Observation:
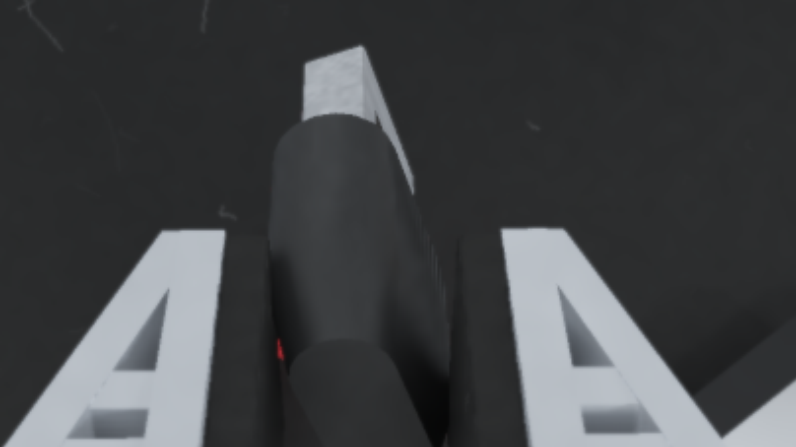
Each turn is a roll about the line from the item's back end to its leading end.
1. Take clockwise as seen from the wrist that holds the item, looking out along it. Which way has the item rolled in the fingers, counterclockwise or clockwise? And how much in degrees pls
18.5° counterclockwise
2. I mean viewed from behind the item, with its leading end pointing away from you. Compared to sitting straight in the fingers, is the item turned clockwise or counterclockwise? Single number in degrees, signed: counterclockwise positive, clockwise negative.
18.5
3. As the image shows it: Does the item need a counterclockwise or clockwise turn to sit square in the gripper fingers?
clockwise
